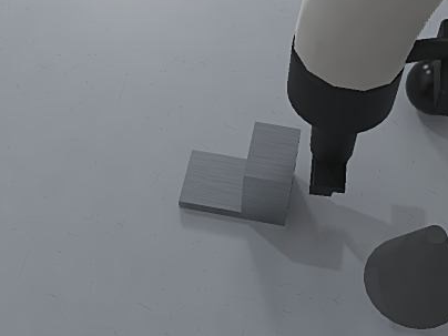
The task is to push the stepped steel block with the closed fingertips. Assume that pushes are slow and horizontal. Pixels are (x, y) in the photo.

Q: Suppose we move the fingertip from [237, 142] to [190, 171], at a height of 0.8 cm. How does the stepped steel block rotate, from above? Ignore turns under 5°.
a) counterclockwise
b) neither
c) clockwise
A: a
